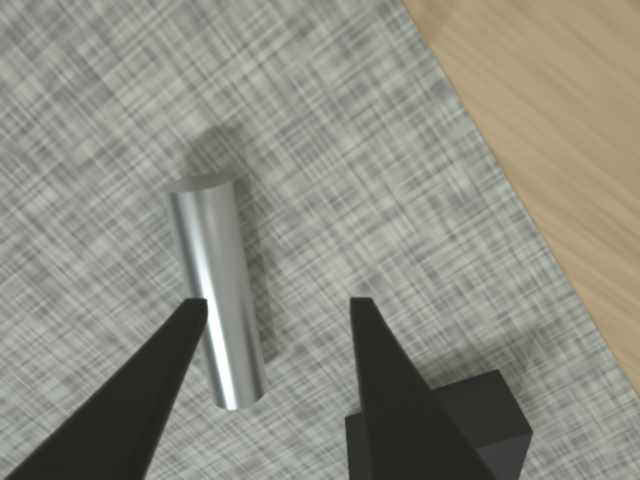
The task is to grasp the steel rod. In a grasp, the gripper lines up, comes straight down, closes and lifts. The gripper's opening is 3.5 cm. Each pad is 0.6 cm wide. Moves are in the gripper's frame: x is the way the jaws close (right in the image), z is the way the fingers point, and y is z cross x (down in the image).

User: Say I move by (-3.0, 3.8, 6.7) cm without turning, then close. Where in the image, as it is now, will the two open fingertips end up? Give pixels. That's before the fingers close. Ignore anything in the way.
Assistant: (179, 306) and (264, 305)

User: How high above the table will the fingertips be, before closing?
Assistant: 1.2 cm

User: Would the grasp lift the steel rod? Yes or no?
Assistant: Yes

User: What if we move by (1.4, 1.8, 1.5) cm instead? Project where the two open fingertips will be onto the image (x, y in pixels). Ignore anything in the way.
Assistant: (272, 333) and (392, 332)

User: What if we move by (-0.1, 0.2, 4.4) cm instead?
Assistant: (234, 245) and (338, 244)

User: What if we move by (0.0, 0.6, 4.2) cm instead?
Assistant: (237, 258) and (341, 257)

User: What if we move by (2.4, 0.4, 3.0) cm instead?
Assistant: (307, 270) and (420, 269)

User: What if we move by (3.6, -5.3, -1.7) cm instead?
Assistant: (367, 86) and (568, 85)

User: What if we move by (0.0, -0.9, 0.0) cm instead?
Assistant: (205, 273) and (350, 272)
